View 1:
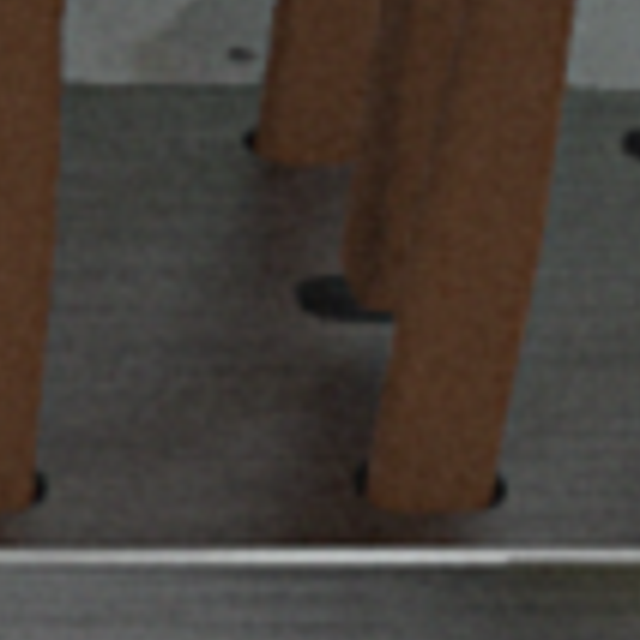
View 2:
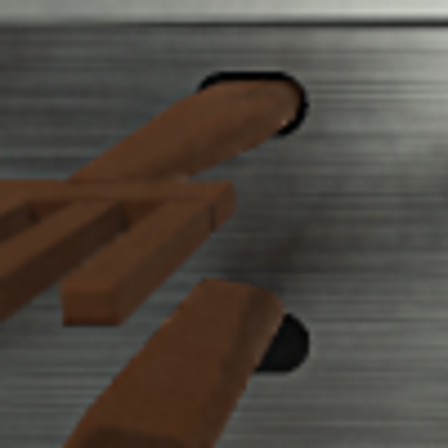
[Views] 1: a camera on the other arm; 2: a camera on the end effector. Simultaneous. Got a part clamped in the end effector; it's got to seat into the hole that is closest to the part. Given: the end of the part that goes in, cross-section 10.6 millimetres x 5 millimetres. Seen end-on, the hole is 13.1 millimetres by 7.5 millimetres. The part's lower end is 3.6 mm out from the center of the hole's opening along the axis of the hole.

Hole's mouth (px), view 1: [362, 298]
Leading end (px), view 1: [391, 302]
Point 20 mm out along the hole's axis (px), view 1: [393, 113]
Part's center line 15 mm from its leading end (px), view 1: [415, 161]
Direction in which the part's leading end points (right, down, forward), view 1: [-0.05, 0.85, 0.52]
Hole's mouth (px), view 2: [254, 343]
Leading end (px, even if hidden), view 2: [241, 298]
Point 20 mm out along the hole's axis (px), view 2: [231, 382]
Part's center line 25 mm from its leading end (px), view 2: [209, 344]
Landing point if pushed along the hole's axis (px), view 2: [245, 293]
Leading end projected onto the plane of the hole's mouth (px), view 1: [385, 335]
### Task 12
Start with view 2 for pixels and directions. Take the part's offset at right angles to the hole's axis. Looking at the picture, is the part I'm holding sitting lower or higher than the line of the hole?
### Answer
higher
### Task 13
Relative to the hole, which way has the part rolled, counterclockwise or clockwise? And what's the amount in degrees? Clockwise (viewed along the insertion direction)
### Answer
11.4° clockwise
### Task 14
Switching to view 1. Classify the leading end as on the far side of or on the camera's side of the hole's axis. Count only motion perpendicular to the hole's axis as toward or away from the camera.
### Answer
Camera's side
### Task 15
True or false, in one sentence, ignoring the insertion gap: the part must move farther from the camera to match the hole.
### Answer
True, it must move farther from the camera.
